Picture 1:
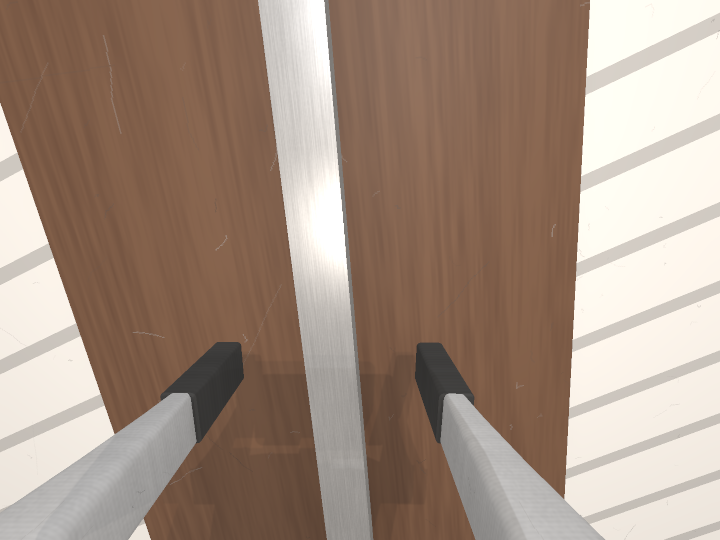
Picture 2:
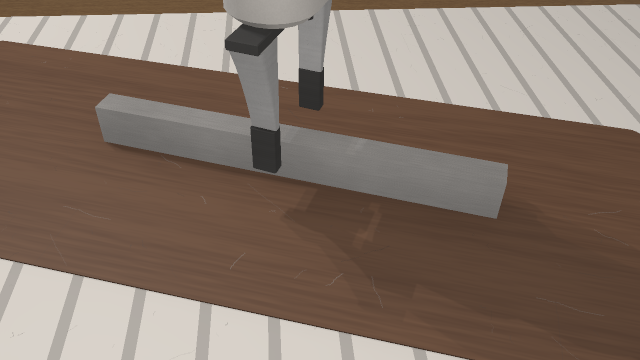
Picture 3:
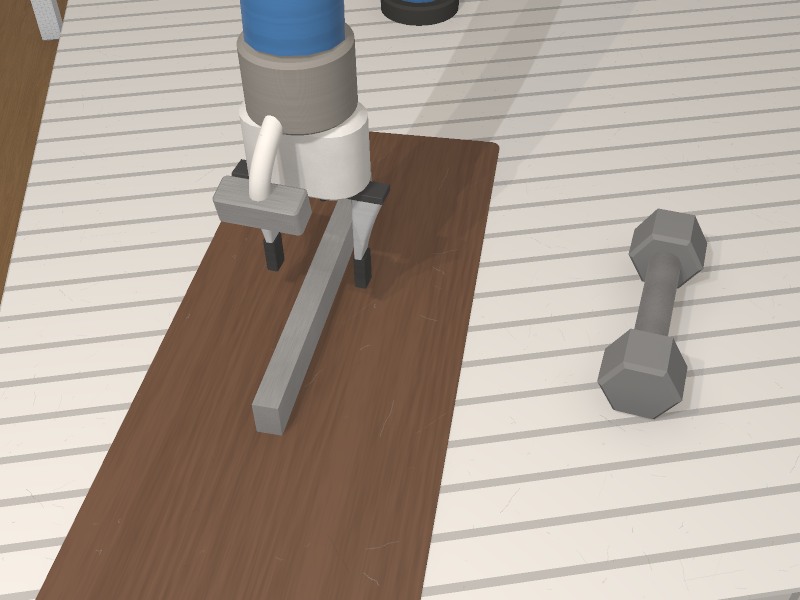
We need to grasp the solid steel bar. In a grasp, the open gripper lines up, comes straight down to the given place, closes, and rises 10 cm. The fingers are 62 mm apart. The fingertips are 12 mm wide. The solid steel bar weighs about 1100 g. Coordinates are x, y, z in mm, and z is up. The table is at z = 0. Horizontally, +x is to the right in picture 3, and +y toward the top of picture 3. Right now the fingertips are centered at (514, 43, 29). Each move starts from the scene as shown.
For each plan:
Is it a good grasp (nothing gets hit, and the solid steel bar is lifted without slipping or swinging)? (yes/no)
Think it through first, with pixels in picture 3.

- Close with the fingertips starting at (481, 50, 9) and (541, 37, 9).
Open fingertips: (278, 286) and (355, 296)
Their height above the table: 9 mm
Way in: clear.
The fingers overlap it by 19 mm from their tips.
Width at the pads: 18 mm
Once gripped, the pads press on it head-on.
Weight: about 1100 g
Center of mass: (320, 287), 1 mm horizontally from the middle of where it's gripped
The pads can hold that.
Answer: yes

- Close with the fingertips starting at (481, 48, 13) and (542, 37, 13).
Open fingertips: (278, 283) and (356, 292)
Their height above the table: 13 mm
Way in: clear.
The fingers overlap it by 15 mm from their tips.
Width at the pads: 18 mm
Once gripped, the pads press on it head-on.
Weight: about 1100 g
Center of mass: (320, 287), 1 mm horizontally from the middle of where it's gripped
The pads can hold that.
Answer: yes
